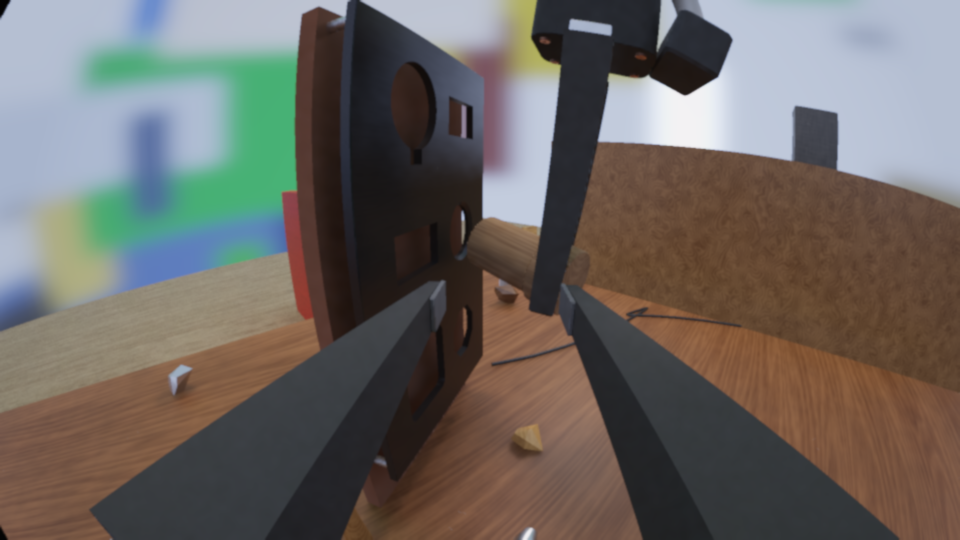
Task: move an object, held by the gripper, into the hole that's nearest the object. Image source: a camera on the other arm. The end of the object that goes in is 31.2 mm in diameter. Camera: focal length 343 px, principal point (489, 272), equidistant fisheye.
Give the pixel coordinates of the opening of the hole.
(462, 230)

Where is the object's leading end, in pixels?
(483, 240)

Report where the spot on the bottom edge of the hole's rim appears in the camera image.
(460, 256)

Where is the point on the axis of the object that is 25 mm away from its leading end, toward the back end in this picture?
(515, 256)

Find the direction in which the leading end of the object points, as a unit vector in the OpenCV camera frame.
[-0.74, -0.40, 0.54]

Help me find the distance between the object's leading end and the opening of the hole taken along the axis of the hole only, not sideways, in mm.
12

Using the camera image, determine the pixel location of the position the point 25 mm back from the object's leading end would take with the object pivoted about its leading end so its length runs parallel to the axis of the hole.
(523, 243)

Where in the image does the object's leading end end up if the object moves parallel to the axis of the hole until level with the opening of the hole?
(464, 238)

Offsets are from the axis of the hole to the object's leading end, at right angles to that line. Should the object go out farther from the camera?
No

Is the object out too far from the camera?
Yes

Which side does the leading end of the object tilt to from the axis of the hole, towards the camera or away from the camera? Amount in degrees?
20° away

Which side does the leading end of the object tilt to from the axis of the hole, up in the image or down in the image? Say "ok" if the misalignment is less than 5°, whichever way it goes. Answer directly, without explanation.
Up

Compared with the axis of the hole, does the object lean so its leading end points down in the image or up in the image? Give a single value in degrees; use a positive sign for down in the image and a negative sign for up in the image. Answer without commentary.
-17
